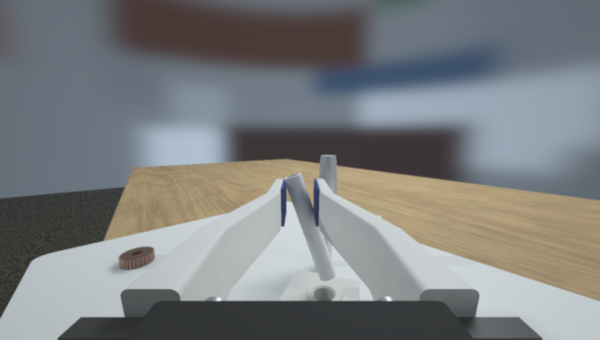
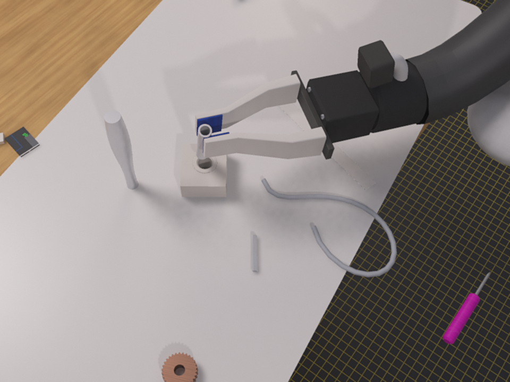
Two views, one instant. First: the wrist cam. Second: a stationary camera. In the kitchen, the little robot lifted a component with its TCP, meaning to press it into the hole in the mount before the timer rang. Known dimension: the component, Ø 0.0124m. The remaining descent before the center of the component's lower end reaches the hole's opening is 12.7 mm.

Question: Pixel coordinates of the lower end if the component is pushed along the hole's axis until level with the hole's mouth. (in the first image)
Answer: (327, 291)

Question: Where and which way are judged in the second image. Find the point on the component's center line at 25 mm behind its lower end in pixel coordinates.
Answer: (203, 146)

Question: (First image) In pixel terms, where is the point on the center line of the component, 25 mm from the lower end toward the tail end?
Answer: (316, 243)

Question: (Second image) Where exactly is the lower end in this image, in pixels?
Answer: (202, 153)

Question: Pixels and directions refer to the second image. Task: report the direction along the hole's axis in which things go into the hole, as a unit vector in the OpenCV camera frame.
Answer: [-0.02, 0.51, 0.86]

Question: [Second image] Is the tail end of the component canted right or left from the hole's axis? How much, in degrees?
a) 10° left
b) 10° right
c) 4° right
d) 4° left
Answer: c

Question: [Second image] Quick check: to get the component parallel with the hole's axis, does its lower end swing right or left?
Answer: right

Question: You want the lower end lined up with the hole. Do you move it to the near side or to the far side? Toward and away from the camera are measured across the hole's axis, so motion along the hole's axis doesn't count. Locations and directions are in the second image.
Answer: near side

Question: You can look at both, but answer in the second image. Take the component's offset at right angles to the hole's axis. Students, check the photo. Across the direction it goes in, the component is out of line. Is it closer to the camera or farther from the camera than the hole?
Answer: Farther

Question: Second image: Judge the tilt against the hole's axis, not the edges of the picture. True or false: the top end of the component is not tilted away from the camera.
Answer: True

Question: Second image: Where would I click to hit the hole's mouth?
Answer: (205, 162)

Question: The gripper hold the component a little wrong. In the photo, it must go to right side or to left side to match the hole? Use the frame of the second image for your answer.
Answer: Right side

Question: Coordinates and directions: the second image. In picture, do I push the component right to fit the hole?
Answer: Yes

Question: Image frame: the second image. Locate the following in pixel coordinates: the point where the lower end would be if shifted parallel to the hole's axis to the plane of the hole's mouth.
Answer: (202, 160)

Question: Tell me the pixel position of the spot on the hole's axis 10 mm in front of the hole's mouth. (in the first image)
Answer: (323, 280)

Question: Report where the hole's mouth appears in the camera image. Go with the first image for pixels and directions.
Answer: (323, 293)

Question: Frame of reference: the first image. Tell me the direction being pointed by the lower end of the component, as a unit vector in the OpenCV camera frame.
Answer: [0.33, 0.94, 0.12]

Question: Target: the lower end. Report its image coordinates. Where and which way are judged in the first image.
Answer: (327, 275)

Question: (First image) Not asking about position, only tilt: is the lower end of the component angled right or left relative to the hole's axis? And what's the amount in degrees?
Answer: 19° right
